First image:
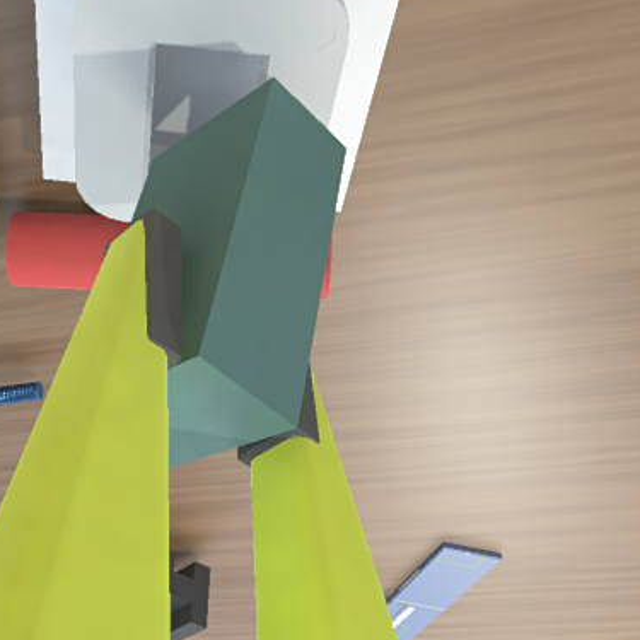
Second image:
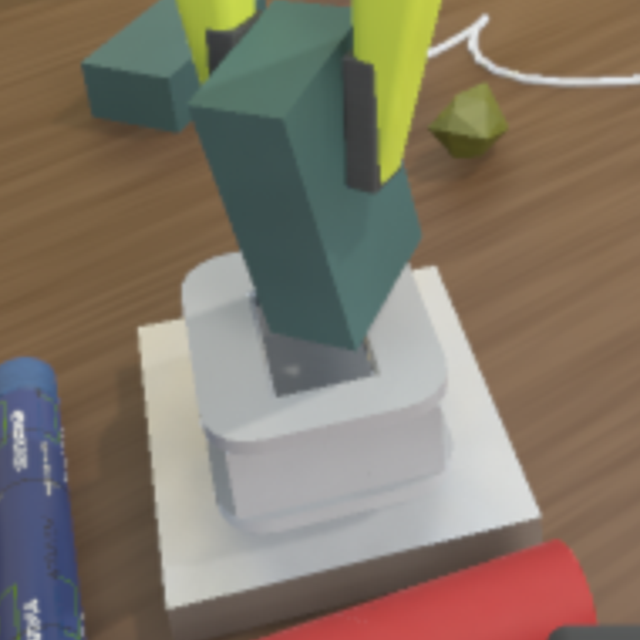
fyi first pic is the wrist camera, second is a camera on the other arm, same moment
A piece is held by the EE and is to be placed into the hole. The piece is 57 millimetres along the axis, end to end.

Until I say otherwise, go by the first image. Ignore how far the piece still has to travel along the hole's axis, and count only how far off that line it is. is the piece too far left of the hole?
no
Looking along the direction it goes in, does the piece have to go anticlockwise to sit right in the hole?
Yes
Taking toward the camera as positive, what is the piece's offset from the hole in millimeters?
1 mm
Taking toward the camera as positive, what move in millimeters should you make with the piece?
-1 mm
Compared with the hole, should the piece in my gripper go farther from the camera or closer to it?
It should go farther from the camera.
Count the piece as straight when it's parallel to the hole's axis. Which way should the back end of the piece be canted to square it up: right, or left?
It should be canted right.
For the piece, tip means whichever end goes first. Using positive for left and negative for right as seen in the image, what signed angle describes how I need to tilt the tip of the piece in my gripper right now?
9°
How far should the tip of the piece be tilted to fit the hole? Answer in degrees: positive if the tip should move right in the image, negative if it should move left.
-9°
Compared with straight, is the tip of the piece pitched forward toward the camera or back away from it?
The tip is pitched forward toward the camera.
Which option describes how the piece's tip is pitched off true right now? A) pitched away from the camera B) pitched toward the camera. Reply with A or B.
B
